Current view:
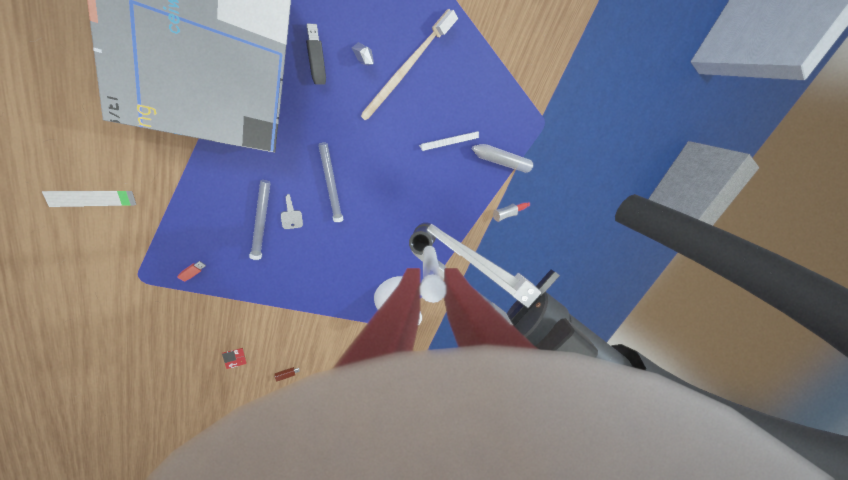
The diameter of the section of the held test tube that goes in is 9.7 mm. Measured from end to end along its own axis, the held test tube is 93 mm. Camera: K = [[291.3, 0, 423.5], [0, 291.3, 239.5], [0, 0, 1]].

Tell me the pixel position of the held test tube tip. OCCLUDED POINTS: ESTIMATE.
(429, 251)

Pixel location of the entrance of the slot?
(420, 243)

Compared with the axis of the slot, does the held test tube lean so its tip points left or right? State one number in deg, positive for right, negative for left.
-4

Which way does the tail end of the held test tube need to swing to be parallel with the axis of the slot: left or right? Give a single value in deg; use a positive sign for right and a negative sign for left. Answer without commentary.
-4

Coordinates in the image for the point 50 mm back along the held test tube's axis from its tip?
(430, 267)

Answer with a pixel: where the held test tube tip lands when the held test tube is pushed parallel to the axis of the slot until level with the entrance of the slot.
(429, 251)

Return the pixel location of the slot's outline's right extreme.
(429, 243)

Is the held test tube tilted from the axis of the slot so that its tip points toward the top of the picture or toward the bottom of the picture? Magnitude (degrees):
0°

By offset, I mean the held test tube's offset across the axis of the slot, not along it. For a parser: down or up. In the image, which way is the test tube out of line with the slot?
down

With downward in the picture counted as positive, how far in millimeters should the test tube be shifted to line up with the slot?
-6 mm

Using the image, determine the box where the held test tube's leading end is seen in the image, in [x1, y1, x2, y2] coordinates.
[423, 246, 434, 257]
